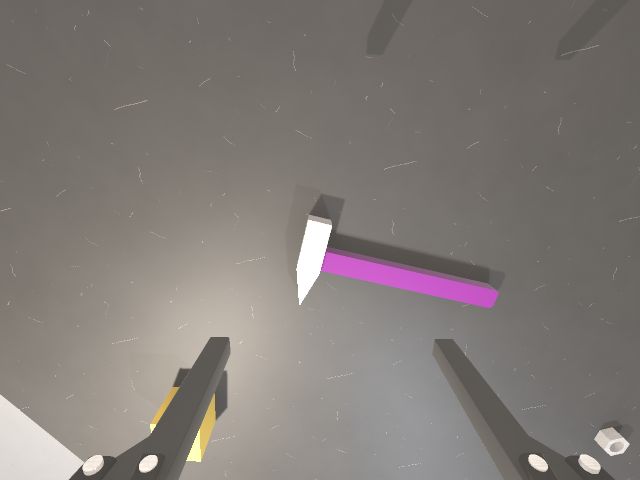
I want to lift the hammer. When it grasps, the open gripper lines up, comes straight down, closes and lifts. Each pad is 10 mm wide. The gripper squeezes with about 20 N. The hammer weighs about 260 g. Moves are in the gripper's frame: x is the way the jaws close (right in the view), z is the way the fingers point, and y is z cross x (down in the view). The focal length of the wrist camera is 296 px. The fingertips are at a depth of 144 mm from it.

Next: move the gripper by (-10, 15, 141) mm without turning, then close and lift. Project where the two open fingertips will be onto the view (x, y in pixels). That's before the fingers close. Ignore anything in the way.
(261, 265) and (364, 266)

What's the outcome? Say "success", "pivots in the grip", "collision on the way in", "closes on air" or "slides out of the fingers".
collision on the way in

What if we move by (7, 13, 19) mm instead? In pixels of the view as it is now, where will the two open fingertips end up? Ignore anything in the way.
(254, 344) and (430, 345)

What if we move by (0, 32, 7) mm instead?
(237, 387) and (420, 388)

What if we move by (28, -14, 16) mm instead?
(289, 304) and (476, 306)

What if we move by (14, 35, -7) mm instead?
(259, 415) and (456, 415)
